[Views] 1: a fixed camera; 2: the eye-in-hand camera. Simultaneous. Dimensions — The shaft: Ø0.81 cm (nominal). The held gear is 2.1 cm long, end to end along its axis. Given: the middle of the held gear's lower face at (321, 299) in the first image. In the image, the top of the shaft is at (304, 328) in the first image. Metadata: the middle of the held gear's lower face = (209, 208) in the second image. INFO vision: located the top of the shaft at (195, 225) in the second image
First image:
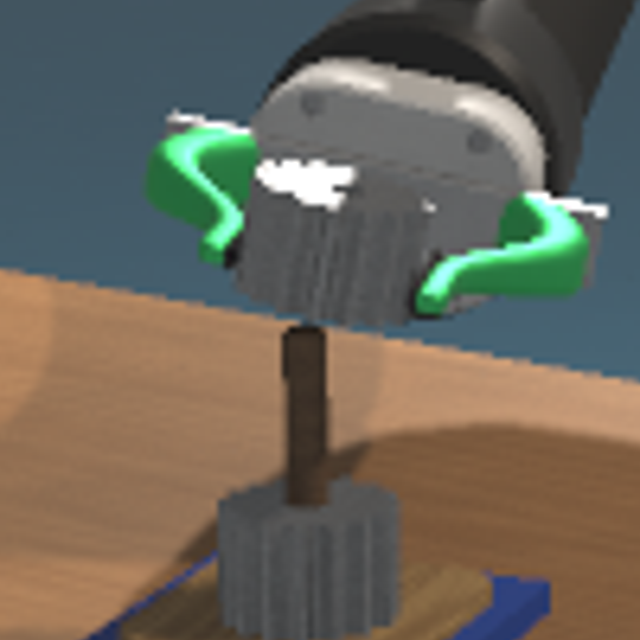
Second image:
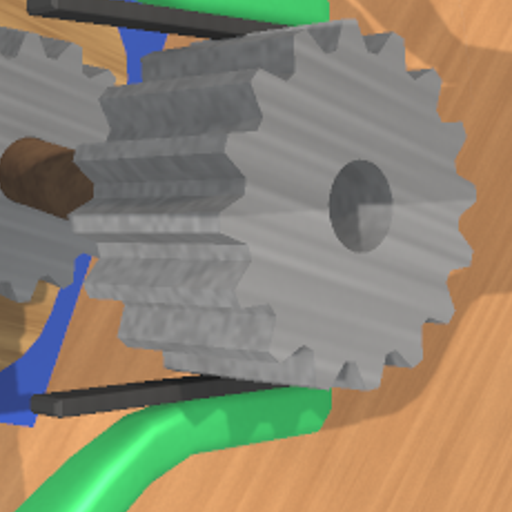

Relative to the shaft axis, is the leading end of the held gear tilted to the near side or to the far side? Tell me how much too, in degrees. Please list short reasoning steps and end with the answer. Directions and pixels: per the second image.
If it were straight, the held gear would be seen about 42° from end-on
It's seen about 40° from end-on
Its rear end leans 42 - 40 = 2° to the near side, so its leading end points to the far side
Answer: Far side, 2°
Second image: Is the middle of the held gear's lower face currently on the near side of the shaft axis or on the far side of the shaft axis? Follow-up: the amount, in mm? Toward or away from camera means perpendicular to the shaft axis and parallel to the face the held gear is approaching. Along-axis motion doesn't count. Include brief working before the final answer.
The second image: leading end at (209, 208), shaft at (195, 225)
The first image: leading end at (321, 299), shaft at (304, 328)
Let g be the gap along the axis, d the offset away from the second image's camera, and s the offset downward in the second image
s ≈ -2.1 mm
In the second image it looks 0.8 mm out along the axis: 0.66 g + 0.75 d + 0.01 s = 0.8
In the first image it looks 5.3 mm out along the axis: 0.97 g - 0.22 d + 0.1 s = 5.3
Solving: g = 4.9 mm, d = -3.3 mm
Answer: Near side, 3.3 mm
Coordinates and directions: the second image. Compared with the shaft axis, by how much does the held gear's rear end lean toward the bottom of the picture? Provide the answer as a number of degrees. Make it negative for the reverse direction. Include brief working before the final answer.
Leading end at (209, 208)
20 mm back along its center line: (353, 206)
If it were straight, that would be at (351, 252)
The difference has a component of 44.4 px toward the top of the picture
At about 11.15 px/mm, that's 44.4 / 11.15 = 4.0 mm
Its rear end leans asin(4.0 / 20) = 12° that way, so its leading end points toward the bottom of the picture
Answer: -12
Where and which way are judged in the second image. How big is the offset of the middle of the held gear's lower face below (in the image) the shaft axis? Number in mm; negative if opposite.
-2.1
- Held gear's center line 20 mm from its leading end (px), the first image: (342, 192)
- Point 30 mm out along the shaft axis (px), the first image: (301, 165)
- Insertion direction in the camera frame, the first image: [0.02, 1.00, 0.09]
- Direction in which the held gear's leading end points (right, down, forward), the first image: [-0.19, 0.98, 0.11]
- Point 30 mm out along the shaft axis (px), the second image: (408, 294)
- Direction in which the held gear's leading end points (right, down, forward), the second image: [-0.74, -0.01, 0.68]
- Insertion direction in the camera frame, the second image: [-0.73, -0.22, 0.65]
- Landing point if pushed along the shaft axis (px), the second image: (178, 199)
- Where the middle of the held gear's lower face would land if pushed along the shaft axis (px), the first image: (321, 325)
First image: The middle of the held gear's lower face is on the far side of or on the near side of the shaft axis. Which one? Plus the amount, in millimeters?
Far side, 2.1 mm
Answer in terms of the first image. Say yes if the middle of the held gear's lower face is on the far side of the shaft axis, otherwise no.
Yes
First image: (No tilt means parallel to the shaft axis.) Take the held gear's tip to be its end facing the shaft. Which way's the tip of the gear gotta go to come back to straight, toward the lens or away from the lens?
Toward
